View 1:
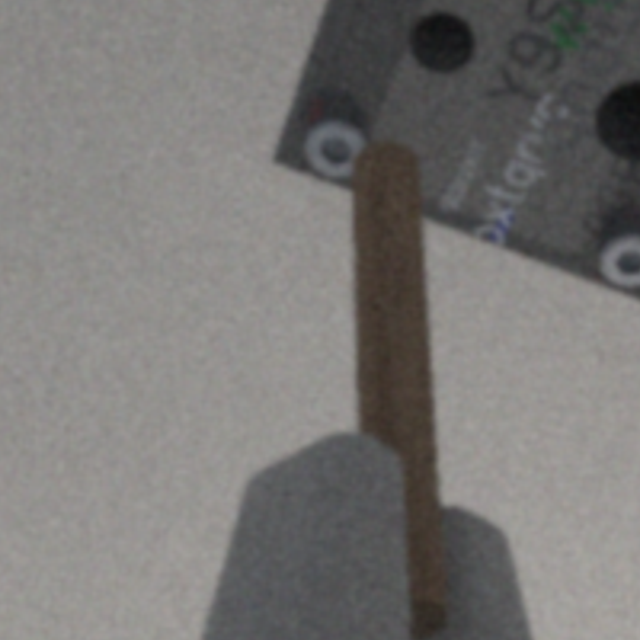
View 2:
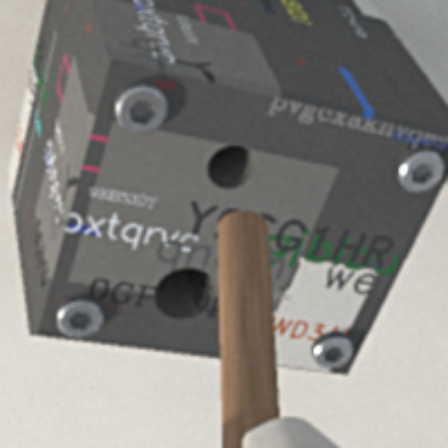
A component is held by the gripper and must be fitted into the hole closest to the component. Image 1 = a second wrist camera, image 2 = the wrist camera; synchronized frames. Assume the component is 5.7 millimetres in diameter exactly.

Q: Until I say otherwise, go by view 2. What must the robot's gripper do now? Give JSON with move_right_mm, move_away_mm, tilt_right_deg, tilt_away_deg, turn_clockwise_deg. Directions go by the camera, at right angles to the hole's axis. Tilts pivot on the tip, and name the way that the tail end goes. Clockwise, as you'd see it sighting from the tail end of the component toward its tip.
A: {"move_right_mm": 1.4, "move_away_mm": 3.5, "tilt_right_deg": 13, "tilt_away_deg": -5, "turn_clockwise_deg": 0}

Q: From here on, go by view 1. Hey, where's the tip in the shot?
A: (385, 166)

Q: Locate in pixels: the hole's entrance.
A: (442, 42)

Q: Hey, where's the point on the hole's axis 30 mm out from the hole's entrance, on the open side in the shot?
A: (402, 227)

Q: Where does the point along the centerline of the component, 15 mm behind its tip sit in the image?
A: (391, 301)

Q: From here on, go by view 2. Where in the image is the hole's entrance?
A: (231, 167)

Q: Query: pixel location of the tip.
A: (243, 229)

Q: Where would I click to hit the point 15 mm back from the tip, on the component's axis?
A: (247, 330)

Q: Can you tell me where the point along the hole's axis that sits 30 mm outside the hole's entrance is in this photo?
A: (291, 314)

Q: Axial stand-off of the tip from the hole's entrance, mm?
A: 17.8 mm

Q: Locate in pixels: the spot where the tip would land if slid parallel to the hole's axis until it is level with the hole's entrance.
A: (211, 148)

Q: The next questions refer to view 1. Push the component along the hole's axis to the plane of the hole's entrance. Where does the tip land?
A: (410, 65)

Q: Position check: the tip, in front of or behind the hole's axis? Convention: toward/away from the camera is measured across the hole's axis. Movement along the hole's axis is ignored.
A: Behind

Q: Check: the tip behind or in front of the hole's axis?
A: Behind
